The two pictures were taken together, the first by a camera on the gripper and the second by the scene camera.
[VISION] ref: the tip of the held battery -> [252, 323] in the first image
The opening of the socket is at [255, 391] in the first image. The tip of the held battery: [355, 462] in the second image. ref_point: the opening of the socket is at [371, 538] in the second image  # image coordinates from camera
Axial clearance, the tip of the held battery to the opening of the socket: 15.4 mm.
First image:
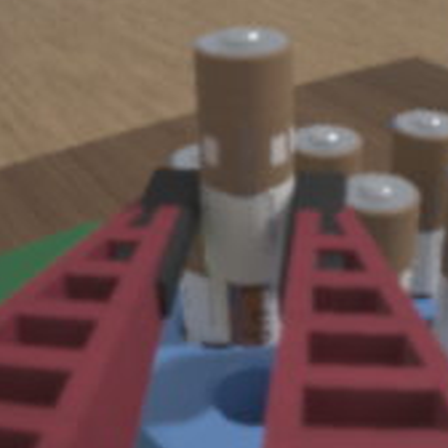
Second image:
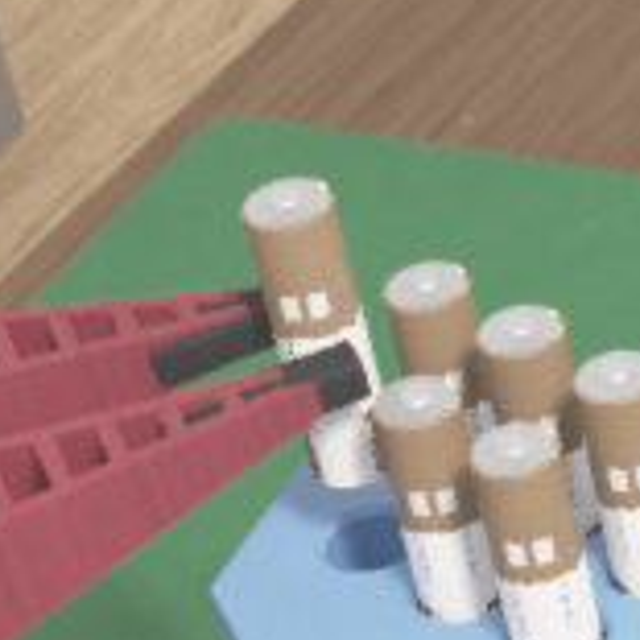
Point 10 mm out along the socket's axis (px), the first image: [253, 349]
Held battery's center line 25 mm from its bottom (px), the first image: [247, 195]
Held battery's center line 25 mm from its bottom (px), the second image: [321, 336]
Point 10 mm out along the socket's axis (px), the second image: [358, 490]
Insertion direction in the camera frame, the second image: [0.13, 0.70, 0.70]
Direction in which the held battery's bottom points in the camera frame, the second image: [0.13, 0.70, 0.70]
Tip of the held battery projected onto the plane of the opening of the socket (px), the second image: [375, 536]
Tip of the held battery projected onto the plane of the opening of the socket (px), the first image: [255, 388]

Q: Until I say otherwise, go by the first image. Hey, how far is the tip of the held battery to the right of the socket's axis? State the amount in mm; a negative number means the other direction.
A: 0.1

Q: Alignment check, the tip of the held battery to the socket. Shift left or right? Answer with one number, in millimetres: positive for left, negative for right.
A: 0.1

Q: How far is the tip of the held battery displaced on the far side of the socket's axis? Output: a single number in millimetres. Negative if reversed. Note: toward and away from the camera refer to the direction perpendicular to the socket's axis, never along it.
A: 0.7

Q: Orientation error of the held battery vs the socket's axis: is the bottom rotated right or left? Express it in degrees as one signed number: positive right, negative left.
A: 0

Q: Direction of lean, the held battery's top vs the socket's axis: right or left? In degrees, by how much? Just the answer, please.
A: 0°
